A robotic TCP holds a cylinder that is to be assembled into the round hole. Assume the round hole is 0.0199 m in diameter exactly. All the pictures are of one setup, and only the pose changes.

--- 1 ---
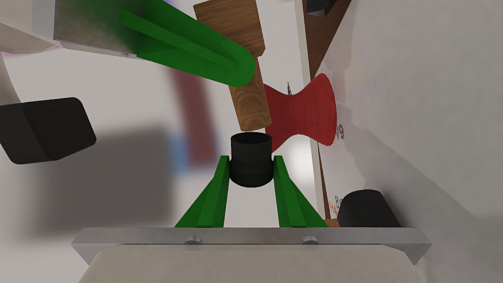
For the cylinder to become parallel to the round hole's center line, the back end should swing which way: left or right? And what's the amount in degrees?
right, 14.1 degrees

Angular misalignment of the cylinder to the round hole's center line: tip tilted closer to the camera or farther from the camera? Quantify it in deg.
farther, 0.3 degrees

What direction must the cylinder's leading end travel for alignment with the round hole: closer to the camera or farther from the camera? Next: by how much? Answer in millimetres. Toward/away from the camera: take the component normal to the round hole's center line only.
closer, 11 mm

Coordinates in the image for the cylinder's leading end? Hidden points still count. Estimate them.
(256, 125)

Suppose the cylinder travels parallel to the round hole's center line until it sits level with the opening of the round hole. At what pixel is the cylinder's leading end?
(256, 131)

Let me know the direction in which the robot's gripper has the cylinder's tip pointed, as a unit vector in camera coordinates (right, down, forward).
[0.24, 0.91, 0.32]

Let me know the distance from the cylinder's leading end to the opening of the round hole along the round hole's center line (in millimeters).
4 mm

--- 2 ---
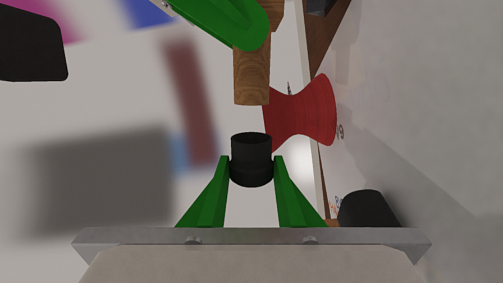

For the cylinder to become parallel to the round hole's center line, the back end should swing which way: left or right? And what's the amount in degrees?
left, 0.3 degrees

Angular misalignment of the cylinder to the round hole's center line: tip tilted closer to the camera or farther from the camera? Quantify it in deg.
closer, 0.6 degrees

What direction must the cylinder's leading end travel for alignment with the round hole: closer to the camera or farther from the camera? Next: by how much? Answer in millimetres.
closer, 7 mm

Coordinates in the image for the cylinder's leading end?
(251, 103)

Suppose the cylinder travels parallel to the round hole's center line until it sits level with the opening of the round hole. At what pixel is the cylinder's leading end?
(251, 134)

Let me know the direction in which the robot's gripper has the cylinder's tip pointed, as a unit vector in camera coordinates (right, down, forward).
[-0.01, 0.95, 0.32]

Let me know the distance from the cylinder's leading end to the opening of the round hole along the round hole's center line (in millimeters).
17 mm

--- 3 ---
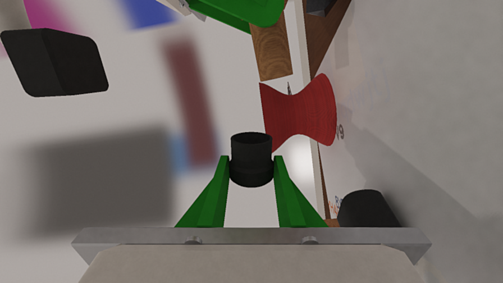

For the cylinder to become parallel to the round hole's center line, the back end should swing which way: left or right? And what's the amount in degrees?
right, 12.4 degrees

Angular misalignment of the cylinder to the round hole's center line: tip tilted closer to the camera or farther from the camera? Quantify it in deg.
closer, 3.3 degrees

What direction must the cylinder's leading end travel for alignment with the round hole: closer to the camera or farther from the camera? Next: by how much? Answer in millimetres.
closer, 18 mm

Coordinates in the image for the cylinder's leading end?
(276, 78)

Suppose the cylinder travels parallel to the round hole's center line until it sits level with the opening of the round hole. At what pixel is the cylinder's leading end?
(274, 129)

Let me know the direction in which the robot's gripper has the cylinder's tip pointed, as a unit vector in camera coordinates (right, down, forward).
[0.21, 0.94, 0.26]

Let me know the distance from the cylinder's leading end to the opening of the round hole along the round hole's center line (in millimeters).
30 mm

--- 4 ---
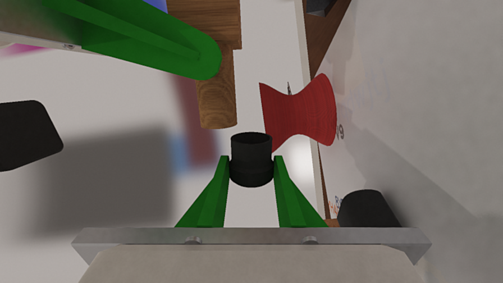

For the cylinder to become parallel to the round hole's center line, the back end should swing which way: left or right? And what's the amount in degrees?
right, 1.9 degrees

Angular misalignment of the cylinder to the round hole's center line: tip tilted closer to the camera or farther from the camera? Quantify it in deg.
closer, 0.4 degrees

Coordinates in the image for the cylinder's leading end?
(219, 124)

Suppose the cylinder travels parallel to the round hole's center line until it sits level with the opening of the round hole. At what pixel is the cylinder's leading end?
(220, 137)

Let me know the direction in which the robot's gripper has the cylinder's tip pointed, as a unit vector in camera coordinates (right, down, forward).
[0.03, 0.94, 0.33]

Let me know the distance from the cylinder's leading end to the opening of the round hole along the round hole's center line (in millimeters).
7 mm

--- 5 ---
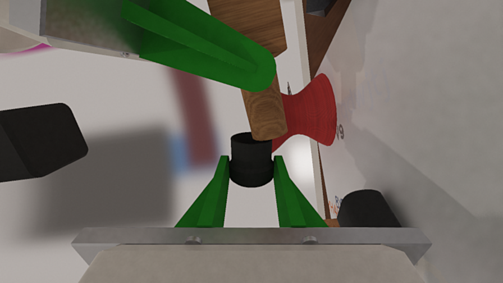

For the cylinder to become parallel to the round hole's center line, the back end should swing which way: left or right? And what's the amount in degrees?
right, 13.6 degrees

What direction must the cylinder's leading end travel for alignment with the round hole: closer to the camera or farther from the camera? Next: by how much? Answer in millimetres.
0 mm

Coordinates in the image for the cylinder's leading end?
(269, 133)

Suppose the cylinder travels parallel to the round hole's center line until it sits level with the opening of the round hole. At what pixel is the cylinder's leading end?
(269, 137)

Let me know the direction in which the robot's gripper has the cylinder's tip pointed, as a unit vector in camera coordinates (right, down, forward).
[0.24, 0.92, 0.31]

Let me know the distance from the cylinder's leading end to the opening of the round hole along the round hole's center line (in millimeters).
2 mm

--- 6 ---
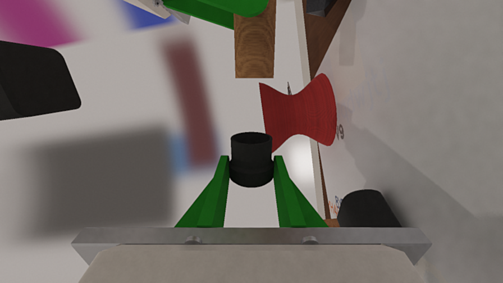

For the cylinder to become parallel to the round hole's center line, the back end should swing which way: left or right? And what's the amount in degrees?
0.0 degrees

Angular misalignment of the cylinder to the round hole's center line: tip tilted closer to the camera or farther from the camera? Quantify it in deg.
closer, 0.7 degrees

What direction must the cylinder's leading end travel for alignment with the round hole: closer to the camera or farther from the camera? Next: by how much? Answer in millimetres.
closer, 1 mm

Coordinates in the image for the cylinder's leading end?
(254, 78)

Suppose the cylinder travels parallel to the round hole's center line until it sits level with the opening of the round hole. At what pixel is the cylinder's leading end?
(254, 136)

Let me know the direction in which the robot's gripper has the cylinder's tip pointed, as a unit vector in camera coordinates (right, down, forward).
[0.00, 0.95, 0.32]

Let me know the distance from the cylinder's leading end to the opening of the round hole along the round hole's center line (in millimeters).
30 mm

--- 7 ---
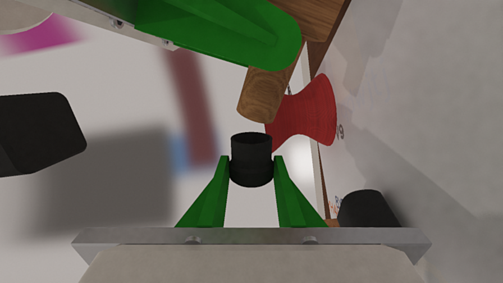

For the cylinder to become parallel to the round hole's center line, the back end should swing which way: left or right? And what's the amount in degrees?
left, 17.7 degrees

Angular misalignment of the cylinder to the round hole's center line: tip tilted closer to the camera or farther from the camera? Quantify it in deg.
farther, 10.5 degrees

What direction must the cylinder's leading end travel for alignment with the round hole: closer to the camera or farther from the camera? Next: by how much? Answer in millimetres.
farther, 6 mm

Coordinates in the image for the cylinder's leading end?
(255, 114)

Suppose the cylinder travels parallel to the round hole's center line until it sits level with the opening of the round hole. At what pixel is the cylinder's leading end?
(254, 141)

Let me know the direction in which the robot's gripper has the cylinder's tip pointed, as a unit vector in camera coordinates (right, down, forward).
[-0.30, 0.83, 0.47]

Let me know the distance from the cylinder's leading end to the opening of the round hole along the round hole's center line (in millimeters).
14 mm

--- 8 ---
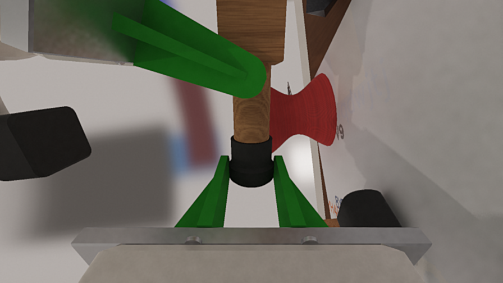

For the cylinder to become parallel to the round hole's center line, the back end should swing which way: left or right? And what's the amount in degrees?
0.0 degrees

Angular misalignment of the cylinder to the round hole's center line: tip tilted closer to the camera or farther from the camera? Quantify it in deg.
0.0 degrees

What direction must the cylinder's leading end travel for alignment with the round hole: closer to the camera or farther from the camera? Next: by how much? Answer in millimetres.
0 mm

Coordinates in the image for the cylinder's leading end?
(251, 137)

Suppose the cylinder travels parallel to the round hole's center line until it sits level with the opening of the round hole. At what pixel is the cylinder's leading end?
(251, 137)

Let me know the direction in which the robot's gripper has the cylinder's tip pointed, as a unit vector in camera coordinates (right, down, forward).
[0.00, 0.94, 0.33]

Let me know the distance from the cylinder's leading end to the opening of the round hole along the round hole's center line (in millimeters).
0 mm
